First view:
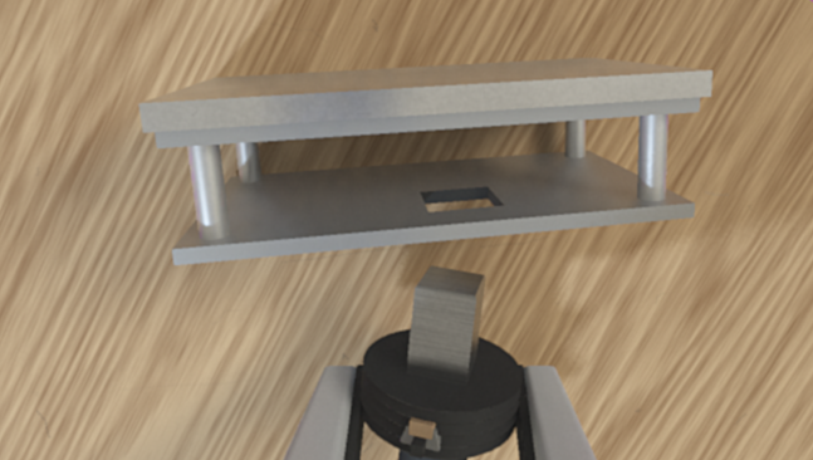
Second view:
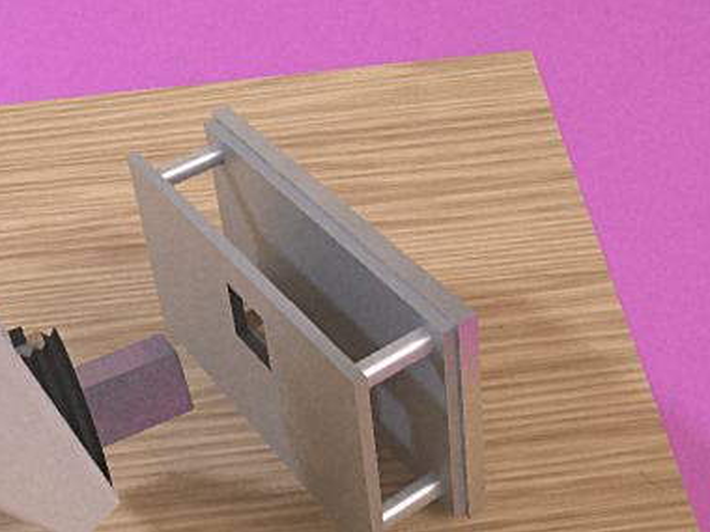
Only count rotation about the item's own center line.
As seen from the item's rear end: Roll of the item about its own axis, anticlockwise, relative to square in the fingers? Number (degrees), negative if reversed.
13
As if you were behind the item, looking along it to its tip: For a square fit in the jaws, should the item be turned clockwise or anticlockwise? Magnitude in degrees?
Clockwise, 13°
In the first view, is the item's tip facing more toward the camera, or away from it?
Toward
